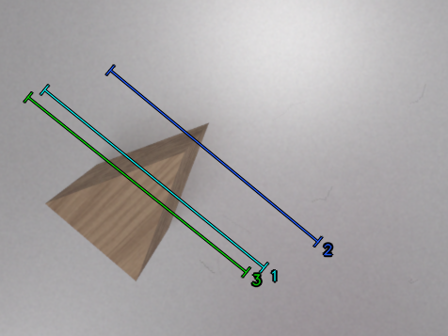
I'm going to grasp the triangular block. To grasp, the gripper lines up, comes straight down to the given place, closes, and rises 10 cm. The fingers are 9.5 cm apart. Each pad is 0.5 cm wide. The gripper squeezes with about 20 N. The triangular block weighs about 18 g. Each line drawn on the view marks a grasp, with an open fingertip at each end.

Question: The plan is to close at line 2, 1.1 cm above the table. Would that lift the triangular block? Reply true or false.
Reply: true
